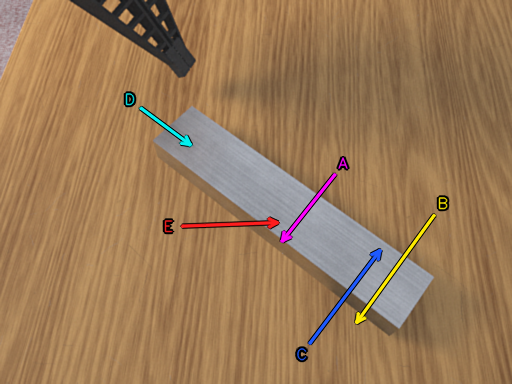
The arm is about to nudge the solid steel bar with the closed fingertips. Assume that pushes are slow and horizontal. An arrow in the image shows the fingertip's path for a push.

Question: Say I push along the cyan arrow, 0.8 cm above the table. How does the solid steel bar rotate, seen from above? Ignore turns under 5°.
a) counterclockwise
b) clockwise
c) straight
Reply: c

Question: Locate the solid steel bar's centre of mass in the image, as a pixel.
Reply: (281, 210)
